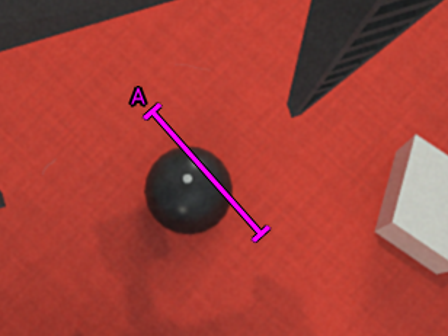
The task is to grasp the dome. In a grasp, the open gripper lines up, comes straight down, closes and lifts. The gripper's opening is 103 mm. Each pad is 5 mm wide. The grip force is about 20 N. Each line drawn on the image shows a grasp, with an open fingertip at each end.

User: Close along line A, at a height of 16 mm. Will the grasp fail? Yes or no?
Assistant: Yes
